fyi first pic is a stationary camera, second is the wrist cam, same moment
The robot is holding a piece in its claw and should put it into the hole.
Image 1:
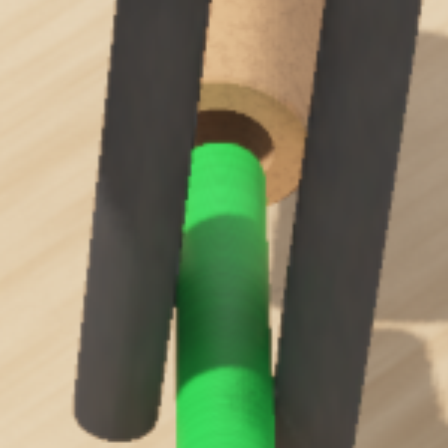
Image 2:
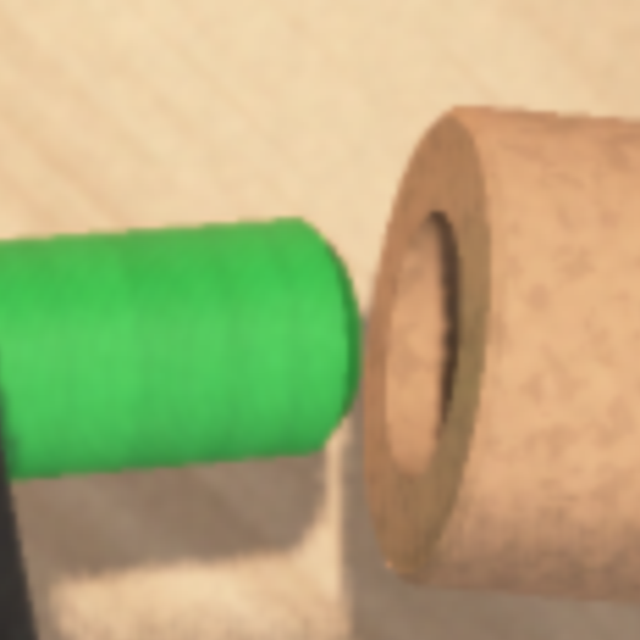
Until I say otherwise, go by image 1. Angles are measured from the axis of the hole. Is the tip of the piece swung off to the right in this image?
No.
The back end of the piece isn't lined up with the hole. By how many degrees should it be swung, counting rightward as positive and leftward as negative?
-5°
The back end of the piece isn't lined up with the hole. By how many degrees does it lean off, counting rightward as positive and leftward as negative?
+5°
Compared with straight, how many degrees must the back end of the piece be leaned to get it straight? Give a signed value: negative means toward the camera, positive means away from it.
+12°
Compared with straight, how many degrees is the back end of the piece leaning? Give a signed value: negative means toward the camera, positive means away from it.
-12°
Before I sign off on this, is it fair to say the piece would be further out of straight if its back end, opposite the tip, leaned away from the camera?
No
